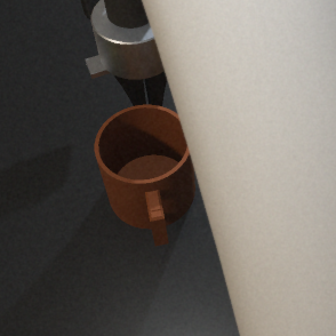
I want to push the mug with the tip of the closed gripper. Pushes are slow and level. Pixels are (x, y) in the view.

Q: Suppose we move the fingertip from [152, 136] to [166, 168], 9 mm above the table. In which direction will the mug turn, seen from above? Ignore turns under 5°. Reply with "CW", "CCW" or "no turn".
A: CW
